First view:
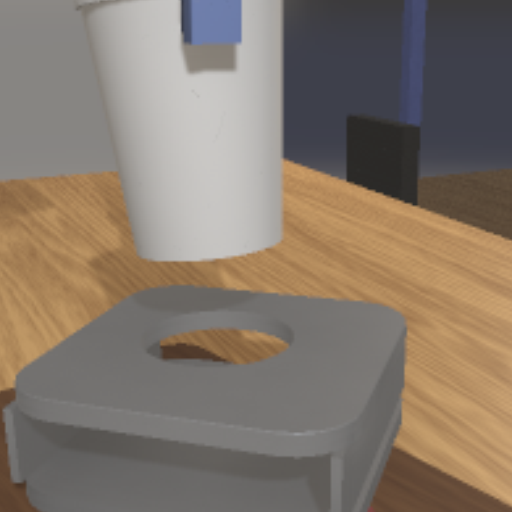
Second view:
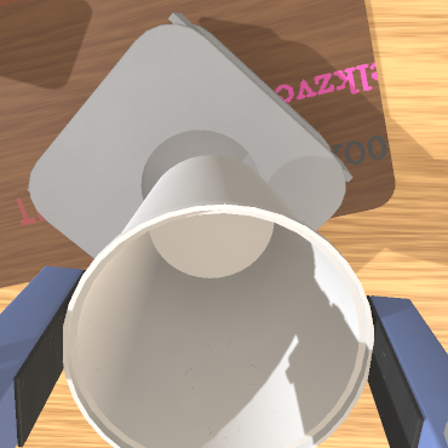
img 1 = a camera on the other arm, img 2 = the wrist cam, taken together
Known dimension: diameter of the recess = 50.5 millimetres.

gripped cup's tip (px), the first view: (209, 244)
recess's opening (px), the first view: (217, 336)
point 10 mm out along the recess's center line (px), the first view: (216, 307)
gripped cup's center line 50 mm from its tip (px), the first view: (191, 85)
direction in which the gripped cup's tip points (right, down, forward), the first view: [0.09, 0.96, 0.26]
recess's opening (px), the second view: (201, 188)
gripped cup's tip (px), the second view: (211, 219)
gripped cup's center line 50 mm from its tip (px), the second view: (215, 287)
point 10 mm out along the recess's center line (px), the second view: (198, 197)
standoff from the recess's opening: 29 mm
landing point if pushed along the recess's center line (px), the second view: (216, 190)
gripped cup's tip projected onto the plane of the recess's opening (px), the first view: (212, 329)
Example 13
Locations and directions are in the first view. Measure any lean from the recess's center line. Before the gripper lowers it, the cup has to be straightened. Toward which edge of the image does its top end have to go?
Right
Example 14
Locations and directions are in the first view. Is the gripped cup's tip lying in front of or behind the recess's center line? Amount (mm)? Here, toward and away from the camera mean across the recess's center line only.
behind, 6 mm
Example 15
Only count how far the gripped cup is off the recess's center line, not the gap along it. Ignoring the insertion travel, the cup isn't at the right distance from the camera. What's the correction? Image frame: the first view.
Bring it closer to the camera.
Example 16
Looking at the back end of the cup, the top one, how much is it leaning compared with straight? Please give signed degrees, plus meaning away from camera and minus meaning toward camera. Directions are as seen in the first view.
+4°
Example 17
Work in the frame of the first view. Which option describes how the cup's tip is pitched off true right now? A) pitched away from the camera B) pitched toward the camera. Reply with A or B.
B
